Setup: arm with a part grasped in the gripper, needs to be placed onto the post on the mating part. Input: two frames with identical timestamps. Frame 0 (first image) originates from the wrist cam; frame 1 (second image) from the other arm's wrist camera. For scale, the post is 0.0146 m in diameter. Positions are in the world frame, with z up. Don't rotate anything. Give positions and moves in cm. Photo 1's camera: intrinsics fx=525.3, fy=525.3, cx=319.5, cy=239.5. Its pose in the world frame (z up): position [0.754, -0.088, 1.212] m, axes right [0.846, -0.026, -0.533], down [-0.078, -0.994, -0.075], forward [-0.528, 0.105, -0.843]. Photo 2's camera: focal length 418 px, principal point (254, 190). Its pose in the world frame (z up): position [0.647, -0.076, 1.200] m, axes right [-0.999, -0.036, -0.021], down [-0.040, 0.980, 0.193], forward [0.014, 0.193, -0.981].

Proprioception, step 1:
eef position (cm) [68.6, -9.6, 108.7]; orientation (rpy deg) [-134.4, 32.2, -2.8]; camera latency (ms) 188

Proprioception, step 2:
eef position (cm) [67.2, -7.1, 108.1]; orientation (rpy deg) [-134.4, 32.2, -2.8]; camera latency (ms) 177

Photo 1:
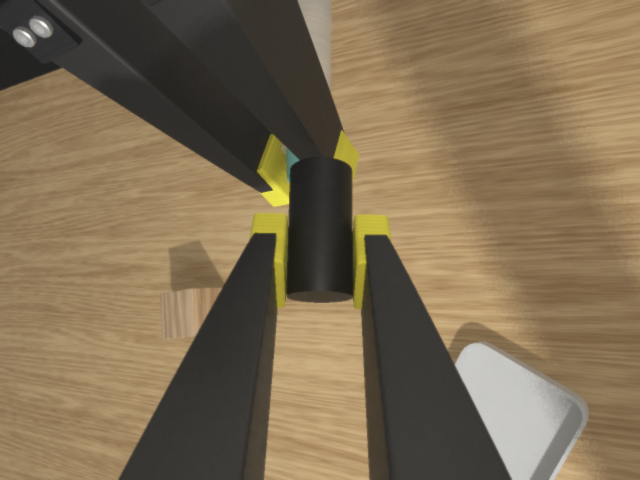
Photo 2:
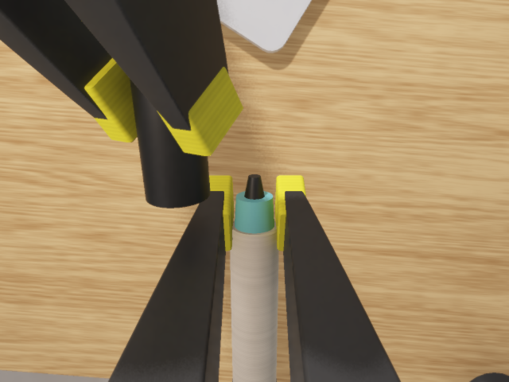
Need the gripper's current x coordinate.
67.2

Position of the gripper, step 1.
[68.6, -9.6, 108.7]

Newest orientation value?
[-134.4, 32.2, -2.8]
